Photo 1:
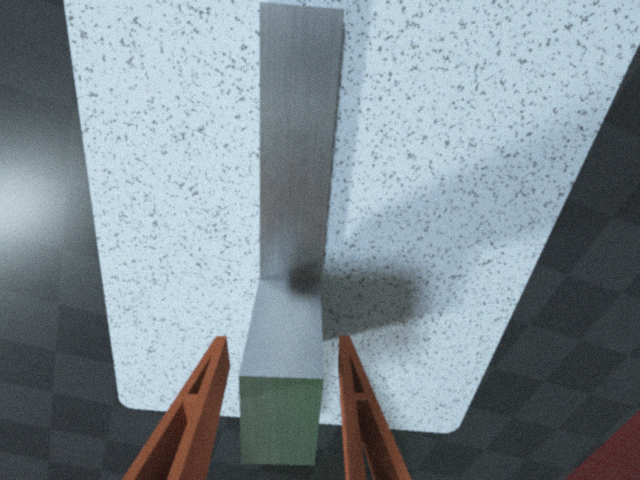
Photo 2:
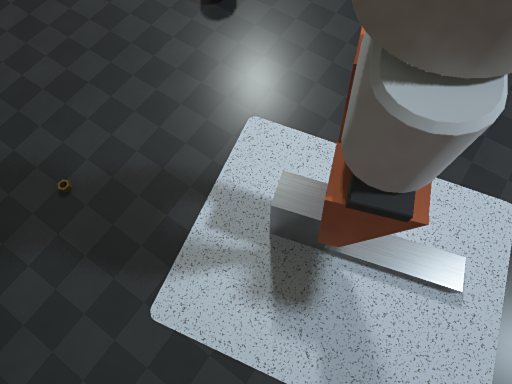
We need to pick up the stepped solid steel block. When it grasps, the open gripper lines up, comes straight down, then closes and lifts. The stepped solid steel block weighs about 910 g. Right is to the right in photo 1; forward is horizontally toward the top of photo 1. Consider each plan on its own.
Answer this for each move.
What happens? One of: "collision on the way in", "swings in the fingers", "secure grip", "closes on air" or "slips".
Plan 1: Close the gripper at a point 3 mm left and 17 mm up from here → closes on air
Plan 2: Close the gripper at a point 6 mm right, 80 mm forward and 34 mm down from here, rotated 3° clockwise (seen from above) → closes on air
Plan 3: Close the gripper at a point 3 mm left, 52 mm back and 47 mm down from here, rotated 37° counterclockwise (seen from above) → collision on the way in
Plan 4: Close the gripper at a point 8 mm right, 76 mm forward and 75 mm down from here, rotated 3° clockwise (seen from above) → collision on the way in
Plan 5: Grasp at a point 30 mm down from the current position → secure grip
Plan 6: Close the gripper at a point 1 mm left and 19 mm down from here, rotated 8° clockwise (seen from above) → secure grip
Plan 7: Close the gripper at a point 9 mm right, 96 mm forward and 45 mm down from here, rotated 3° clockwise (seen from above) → swings in the fingers
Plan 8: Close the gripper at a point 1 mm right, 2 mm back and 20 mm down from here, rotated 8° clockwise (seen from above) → secure grip
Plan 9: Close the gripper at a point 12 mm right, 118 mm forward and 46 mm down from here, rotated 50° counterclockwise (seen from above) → collision on the way in
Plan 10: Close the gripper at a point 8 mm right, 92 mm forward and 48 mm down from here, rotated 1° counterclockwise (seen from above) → swings in the fingers
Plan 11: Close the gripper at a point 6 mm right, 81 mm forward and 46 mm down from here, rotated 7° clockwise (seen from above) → swings in the fingers
